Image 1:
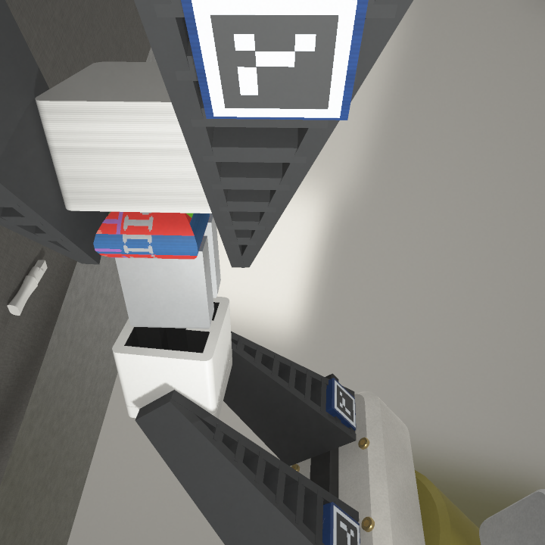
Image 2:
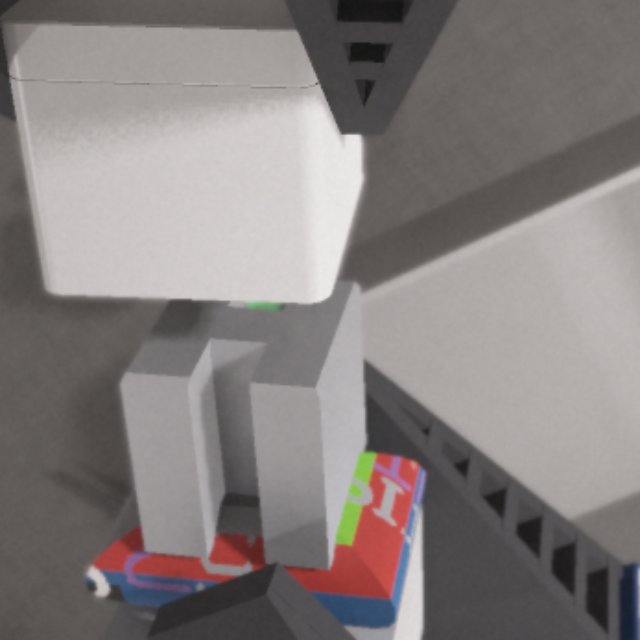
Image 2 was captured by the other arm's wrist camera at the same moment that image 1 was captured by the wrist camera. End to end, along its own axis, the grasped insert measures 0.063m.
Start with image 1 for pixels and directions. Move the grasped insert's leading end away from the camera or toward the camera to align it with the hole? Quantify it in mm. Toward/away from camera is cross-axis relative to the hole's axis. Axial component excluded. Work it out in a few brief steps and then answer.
Image 1: tip at (178, 304), hole at (174, 322)
Image 2: tip at (247, 324), hole at (217, 227)
Let g be the gap along the axis, d the offset away from image 1's camera, and s the offset to the right in image 1
s ≈ 2.0 mm
In image 1 it looks 5.3 mm out along the axis: 0.76 g + 0.65 d - 0.01 s = 5.3
In image 2 it looks 11.4 mm out along the axis: 0.88 g - 0.28 d + 0.38 s = 11.4
Solving: g = 10.7 mm, d = -4.3 mm
=> away, 4.3 mm
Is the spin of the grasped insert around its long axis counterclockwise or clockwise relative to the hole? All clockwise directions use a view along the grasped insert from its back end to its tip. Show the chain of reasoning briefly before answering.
Across its tip, its midline runs from (143, 303) to (214, 304)
Matched to the hole, that would run from (144, 301) to (213, 306)
So it's rolled about 4° counterclockwise
=> counterclockwise
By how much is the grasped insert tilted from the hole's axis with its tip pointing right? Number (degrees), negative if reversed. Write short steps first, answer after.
Tip at (178, 304)
50 mm back along its center line: (154, 137)
If it were straight, that would be at (158, 137)
The difference has a component of 3.6 px left
At about 4.36 px/mm, that's 3.6 / 4.36 = 0.8 mm
Its back end leans asin(0.8 / 50) = 1° that way, so its tip points right
=> 1
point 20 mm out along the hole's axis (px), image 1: (167, 270)
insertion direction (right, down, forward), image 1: [-0.02, 0.82, 0.57]
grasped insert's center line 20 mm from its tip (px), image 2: (259, 458)
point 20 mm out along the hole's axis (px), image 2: (230, 371)
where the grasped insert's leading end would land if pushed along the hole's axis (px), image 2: (240, 243)
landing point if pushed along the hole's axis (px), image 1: (182, 331)
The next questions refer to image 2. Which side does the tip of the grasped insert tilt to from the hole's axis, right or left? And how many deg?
0 deg
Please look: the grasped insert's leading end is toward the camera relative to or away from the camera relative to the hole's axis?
toward
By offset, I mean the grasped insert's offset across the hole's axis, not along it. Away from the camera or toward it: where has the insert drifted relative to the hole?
Toward it
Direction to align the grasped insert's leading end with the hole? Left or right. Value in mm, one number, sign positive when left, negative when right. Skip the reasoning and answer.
2.4
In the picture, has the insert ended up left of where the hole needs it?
No
